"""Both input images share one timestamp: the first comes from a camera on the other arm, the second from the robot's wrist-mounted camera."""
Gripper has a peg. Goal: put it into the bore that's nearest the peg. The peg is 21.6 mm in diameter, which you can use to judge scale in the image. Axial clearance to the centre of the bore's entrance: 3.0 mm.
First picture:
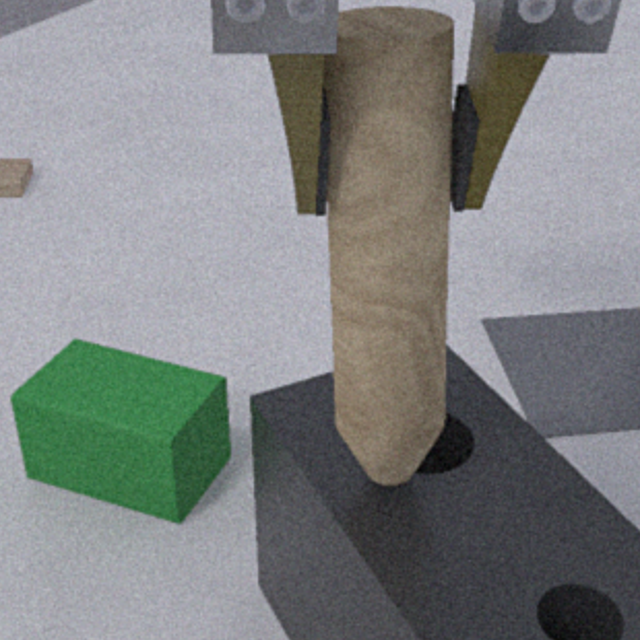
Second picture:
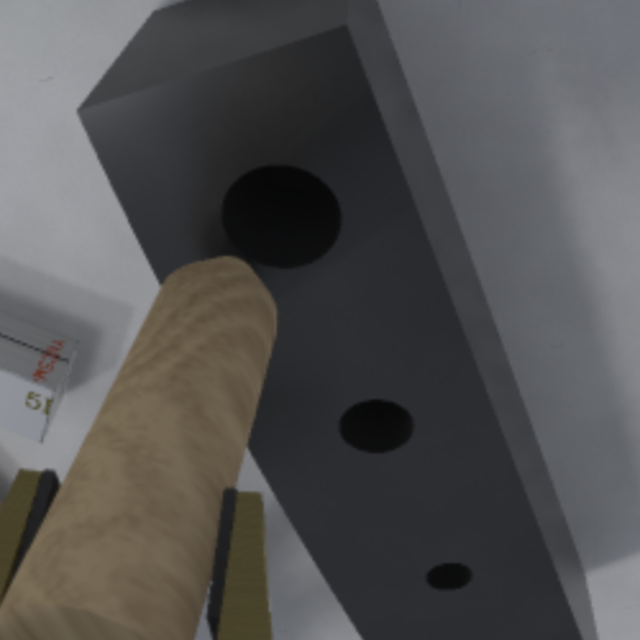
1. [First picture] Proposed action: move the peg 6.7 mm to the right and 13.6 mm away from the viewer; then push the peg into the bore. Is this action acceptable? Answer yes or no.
No. Tilt the peg's back end 3° to the right and 2° toward the viewer, pivoting on its tip. Then make that move, and slide it straight in.
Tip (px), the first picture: (390, 469)
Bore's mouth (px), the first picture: (424, 439)
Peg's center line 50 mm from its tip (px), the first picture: (388, 252)
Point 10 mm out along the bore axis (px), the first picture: (426, 403)
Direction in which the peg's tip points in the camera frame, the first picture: [0.01, 0.87, 0.49]
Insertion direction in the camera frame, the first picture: [-0.03, 0.85, 0.52]
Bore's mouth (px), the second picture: (281, 218)
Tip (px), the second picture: (229, 278)
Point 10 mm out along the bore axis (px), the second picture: (275, 245)
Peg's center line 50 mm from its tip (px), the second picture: (167, 446)
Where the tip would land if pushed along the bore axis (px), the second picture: (232, 269)
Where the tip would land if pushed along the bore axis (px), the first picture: (389, 480)

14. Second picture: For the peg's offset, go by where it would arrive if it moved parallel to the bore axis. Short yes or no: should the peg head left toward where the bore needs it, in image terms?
No

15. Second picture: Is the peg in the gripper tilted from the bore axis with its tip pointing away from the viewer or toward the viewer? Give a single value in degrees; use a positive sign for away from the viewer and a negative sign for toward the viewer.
2

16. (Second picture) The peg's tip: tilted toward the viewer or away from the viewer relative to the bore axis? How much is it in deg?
Away, 2°
